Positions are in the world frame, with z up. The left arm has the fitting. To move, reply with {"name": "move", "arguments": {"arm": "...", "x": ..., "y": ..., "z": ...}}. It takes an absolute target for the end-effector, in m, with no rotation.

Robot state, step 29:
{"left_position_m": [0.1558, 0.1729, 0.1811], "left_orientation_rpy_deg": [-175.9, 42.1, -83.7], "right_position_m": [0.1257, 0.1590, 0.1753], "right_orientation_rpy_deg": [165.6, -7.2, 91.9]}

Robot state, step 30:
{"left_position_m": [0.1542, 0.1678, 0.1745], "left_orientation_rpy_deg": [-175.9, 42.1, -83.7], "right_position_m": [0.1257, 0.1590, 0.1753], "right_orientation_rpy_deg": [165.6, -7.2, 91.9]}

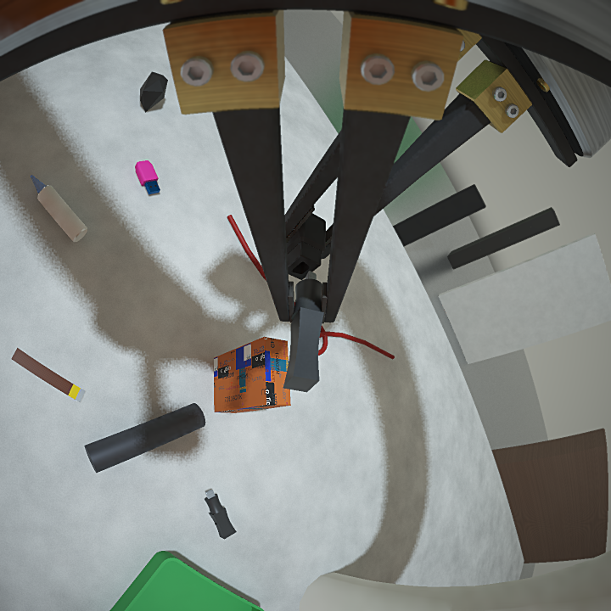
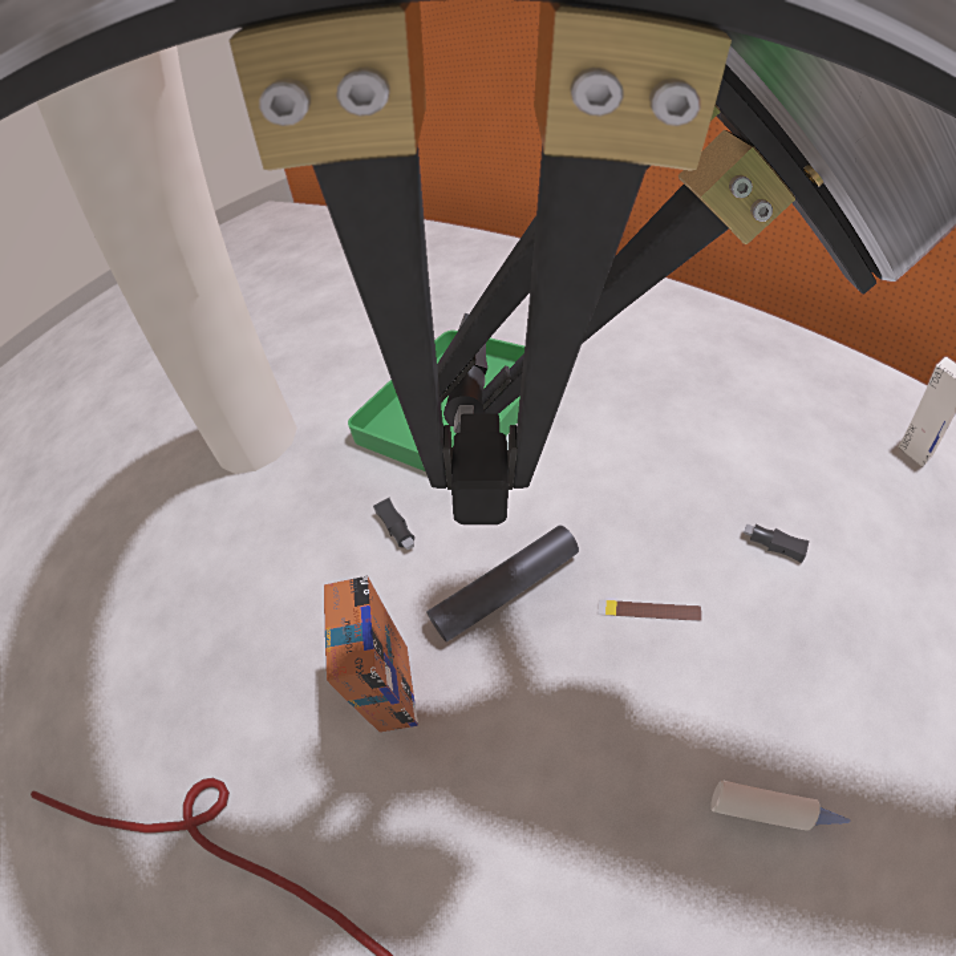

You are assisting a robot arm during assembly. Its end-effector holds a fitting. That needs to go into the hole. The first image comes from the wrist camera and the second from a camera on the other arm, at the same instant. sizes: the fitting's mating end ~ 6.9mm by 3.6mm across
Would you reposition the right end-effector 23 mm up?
{"name": "move", "arguments": {"arm": "right", "x": 0.1257, "y": 0.1590, "z": 0.1983}}
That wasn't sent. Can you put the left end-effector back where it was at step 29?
{"name": "move", "arguments": {"arm": "left", "x": 0.1558, "y": 0.1729, "z": 0.1811}}
